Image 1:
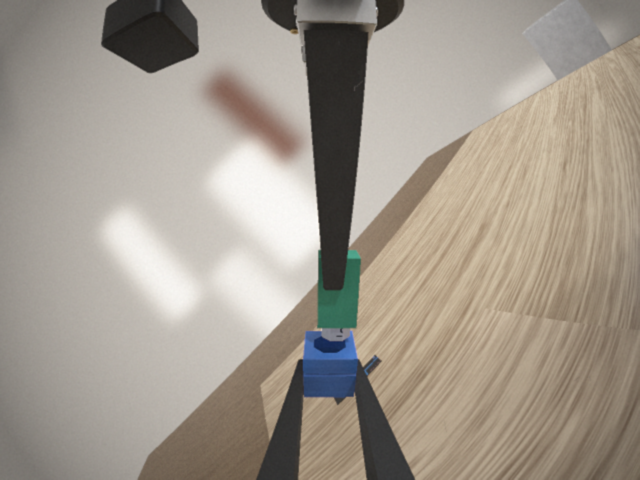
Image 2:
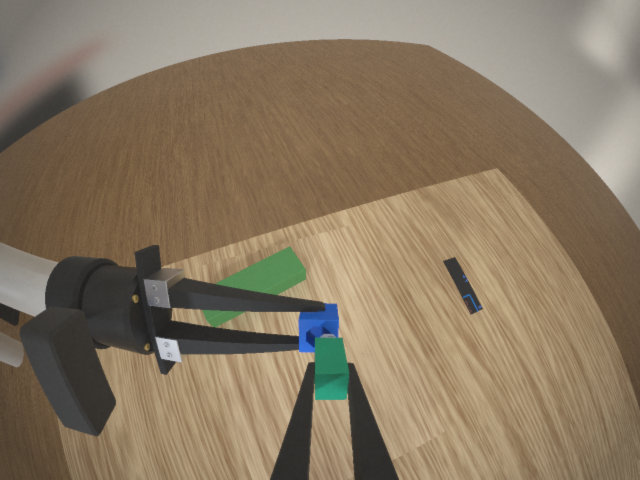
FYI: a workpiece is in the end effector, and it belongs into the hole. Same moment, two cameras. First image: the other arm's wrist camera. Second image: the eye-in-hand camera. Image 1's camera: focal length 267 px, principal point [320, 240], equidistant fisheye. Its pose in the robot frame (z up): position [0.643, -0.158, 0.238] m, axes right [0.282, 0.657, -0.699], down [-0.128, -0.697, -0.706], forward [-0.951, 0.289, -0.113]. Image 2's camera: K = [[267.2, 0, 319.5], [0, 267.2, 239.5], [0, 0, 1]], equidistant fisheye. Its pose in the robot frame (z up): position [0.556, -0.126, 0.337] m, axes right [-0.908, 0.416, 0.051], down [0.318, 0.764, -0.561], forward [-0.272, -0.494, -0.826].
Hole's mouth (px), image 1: [329, 343]
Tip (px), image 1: [335, 334]
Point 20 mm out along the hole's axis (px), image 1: [330, 302]
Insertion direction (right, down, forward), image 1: [-0.01, 0.98, 0.22]
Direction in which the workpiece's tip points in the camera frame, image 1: [-0.01, 0.98, 0.19]
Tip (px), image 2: [327, 343]
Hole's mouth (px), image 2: [318, 337]
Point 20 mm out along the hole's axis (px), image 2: [318, 358]
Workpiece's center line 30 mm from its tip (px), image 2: [330, 378]
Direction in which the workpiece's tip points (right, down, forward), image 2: [-0.02, -0.19, 0.98]
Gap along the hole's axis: 1.7 mm
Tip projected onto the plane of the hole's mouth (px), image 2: [327, 341]
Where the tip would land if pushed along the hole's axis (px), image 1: [335, 337]

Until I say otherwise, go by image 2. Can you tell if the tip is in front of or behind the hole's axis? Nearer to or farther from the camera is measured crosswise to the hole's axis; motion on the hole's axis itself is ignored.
Behind

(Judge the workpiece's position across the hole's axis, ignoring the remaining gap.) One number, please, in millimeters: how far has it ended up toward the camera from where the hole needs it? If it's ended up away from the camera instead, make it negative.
-2.8 mm

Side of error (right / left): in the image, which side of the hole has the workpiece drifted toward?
Right

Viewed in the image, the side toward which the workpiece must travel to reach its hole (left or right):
Left

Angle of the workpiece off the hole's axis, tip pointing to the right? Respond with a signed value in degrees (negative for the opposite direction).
-2

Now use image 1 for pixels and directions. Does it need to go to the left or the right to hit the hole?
left

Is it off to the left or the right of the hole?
right
